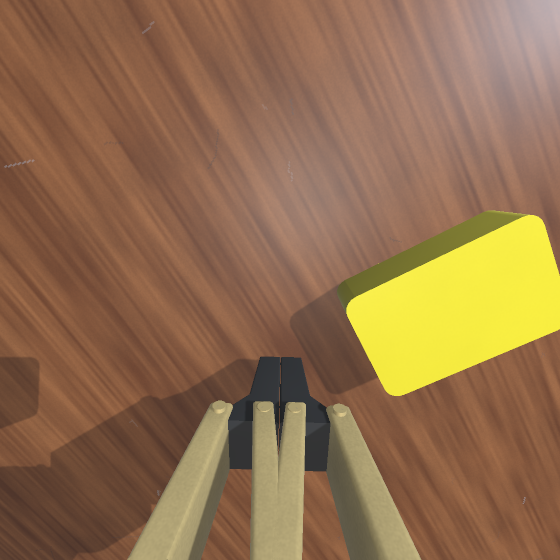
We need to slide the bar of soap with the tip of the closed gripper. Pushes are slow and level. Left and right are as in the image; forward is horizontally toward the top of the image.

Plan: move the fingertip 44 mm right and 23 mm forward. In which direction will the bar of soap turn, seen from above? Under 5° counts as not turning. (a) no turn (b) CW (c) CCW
a
